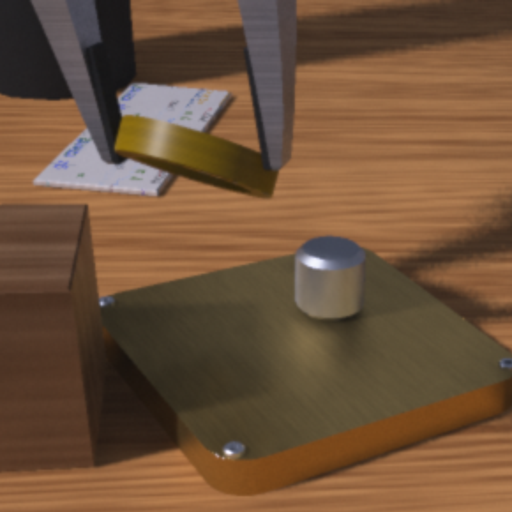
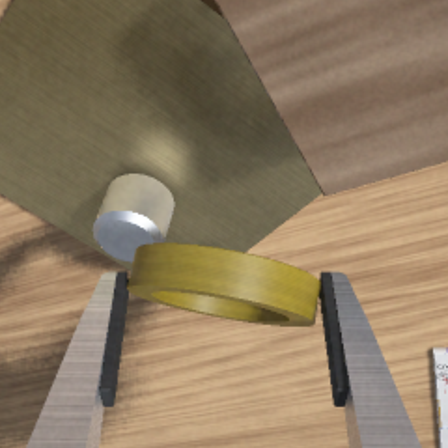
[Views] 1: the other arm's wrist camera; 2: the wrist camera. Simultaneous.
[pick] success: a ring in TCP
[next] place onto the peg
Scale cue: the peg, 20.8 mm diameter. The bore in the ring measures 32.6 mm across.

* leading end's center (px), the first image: [194, 175]

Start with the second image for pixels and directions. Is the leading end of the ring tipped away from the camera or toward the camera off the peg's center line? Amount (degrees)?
toward, 31°

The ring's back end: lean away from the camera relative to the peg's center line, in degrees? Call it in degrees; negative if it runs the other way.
31
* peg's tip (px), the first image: [331, 248]

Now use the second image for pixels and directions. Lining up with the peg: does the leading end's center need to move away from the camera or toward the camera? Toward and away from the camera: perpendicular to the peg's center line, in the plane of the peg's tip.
away
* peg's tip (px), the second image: [126, 241]
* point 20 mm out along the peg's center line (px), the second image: [107, 295]
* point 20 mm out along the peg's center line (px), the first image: [332, 184]
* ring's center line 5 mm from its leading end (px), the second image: [223, 288]
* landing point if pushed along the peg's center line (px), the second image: [240, 199]
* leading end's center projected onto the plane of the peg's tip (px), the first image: [198, 254]
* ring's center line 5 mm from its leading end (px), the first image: [198, 157]
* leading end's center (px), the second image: [227, 267]

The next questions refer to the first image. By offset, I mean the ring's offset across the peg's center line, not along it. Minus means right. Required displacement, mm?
-38.3 mm

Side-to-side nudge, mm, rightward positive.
38.3 mm

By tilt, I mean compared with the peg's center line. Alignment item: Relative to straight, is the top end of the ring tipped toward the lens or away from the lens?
The top end is tipped 27° away from the lens.
